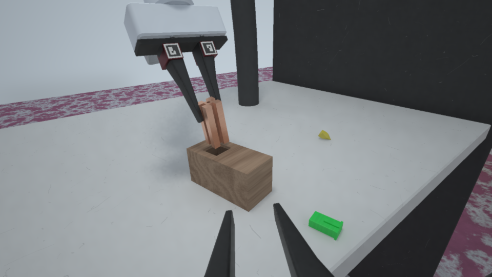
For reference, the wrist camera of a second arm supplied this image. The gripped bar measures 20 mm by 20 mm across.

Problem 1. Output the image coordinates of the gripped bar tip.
(217, 141)
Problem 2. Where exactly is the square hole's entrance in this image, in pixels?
(216, 148)
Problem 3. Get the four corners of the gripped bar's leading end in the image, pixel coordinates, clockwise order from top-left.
(206, 142), (219, 135), (229, 141), (215, 149)
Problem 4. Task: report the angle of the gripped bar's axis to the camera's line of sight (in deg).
56°
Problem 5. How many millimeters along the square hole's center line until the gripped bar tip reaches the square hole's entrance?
7.5 mm
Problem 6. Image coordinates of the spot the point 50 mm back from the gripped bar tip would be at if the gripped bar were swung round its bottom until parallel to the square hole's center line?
(213, 100)
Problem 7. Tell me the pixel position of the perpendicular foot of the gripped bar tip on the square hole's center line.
(216, 143)
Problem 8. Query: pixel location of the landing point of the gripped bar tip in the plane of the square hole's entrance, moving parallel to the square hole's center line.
(218, 147)
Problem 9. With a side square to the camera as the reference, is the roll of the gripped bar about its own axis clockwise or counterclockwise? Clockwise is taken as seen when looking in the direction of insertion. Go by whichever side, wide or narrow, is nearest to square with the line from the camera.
Counterclockwise
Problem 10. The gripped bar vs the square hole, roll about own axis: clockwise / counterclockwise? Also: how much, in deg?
Unclear from this view: probably between 15° clockwise and 13° counterclockwise. I'd look again from closer, or from another side.
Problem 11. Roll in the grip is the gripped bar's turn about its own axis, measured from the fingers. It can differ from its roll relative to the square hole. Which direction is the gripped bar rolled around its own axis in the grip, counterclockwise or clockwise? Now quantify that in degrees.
Unclear from this view: probably between 12° clockwise and 16° counterclockwise. I'd look again from closer, or from another side.
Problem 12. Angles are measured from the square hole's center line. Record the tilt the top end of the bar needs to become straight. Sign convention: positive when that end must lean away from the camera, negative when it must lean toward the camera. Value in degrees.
9°
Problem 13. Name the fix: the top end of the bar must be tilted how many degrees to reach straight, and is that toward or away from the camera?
9 degrees away from the camera
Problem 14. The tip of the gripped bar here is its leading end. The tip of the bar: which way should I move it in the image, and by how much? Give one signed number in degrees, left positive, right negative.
7°
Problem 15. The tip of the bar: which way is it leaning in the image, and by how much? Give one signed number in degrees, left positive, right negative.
-7°
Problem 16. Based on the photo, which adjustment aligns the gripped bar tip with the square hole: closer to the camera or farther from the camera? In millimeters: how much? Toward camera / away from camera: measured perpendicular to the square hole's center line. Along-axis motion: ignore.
Can't tell exactly from this view: probably between 11.0 mm closer and 1.0 mm farther. I'd look again from closer, or from another side.
